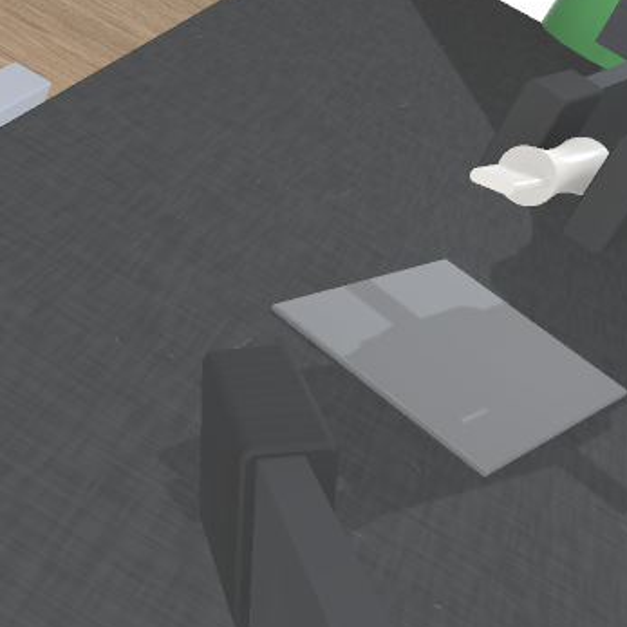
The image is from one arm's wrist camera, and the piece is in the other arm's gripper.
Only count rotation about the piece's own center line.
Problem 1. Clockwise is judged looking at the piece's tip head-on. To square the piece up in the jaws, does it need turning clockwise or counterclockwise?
clockwise
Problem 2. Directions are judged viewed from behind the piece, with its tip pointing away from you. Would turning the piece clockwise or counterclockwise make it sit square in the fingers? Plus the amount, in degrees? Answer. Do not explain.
counterclockwise, 14.0°
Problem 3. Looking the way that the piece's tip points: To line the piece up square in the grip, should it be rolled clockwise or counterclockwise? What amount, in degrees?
counterclockwise, 14.0°
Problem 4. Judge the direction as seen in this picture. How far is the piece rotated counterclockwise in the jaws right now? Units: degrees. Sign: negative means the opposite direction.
14.0
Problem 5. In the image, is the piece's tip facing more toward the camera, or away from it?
toward
